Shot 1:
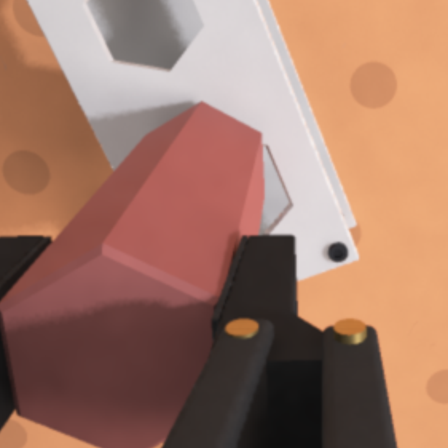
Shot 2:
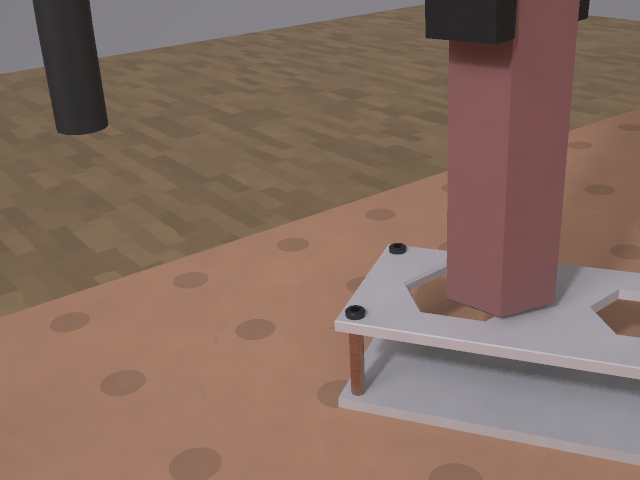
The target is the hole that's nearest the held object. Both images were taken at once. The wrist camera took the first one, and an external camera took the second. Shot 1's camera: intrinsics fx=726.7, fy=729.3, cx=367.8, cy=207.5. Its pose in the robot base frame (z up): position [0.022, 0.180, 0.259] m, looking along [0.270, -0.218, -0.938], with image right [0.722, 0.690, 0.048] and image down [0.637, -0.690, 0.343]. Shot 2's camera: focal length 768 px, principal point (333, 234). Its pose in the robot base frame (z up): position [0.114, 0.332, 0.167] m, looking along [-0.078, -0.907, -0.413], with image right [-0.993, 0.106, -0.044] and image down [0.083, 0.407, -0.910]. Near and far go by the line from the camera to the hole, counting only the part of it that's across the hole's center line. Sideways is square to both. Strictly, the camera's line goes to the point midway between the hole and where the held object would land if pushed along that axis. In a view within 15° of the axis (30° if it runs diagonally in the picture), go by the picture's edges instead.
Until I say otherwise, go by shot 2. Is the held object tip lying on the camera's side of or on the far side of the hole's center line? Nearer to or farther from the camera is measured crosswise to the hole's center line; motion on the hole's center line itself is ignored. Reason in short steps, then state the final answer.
Shot 2: tip at (499, 287), hole at (463, 290)
Shot 1: tip at (207, 164), hole at (226, 195)
Let g be the gap along the axis, d the offset away from shot 2's camera, and s the offset to the right in shot 2
s ≈ 12.1 mm
In shot 2 it looks 1.2 mm out along the axis: 0.88 g + 0.48 d - 0.01 s = 1.2
In shot 1 it looks -9.1 mm across the axis (right is positive): -0.59 d - 0.81 s = -9.1
Solving: g = 2.1 mm, d = -1.2 mm
Final answer: Camera's side
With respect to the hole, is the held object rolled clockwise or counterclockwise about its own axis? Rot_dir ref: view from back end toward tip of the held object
Clockwise
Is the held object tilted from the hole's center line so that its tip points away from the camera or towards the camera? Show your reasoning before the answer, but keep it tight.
If it were straight, the held object would be seen about 62° from end-on
It's seen about 60° from end-on
Its back end leans 62 - 60 = 2° towards the camera, so its tip points away from the camera
Final answer: Away
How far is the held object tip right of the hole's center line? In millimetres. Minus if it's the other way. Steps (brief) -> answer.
Tip at (499, 287), hole at (463, 290)
Gap along the axis ≈ 2.2 mm
Pushed straight in, it lands at (499, 293)
Its miss has a component of 35.2 px right
Scale that way ≈ 2.91 px/mm
Offset = 35.2 / 2.91 = 12.1 mm
Final answer: 12.1
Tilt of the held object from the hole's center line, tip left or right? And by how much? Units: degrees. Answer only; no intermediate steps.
0°
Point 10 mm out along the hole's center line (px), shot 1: (221, 206)
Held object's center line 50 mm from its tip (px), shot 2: (505, 151)
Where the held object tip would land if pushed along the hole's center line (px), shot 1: (208, 162)
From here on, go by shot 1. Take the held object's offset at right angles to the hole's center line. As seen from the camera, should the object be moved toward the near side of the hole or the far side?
far
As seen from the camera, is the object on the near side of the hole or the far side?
near
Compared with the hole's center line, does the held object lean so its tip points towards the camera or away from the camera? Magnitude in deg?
Away, 1°
